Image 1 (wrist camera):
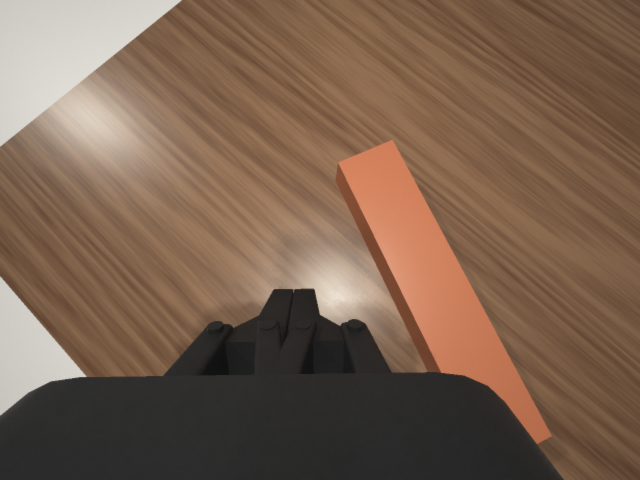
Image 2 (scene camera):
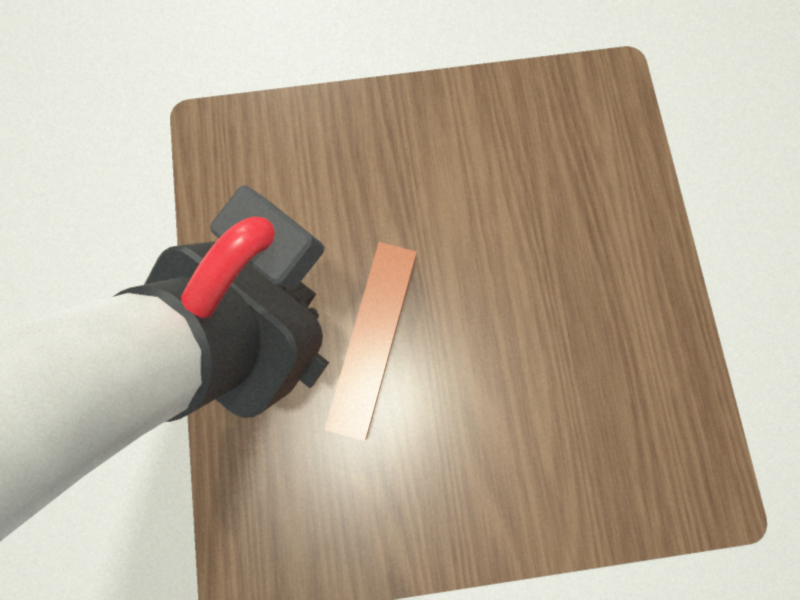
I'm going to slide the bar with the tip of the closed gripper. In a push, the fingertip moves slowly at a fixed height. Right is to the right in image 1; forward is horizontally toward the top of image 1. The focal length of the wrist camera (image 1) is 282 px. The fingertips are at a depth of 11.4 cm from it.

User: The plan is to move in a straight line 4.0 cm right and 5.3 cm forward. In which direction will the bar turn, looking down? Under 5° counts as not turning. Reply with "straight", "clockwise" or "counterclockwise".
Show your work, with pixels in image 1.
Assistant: The push goes from (294, 314) to (388, 189).
In image 1, it goes mostly up.
The center of mass is at (426, 287).
The push's line passes left of the center of mass.
Pushing up, left of the center of mass, turns it clockwise.
Answer: clockwise

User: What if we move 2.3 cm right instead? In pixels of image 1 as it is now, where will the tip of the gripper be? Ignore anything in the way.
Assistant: (352, 314)

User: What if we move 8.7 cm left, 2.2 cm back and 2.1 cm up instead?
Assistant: (11, 392)

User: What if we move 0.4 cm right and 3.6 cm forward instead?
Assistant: (304, 226)

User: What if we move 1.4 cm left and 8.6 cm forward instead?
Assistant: (268, 121)

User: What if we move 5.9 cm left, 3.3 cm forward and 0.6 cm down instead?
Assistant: (164, 236)
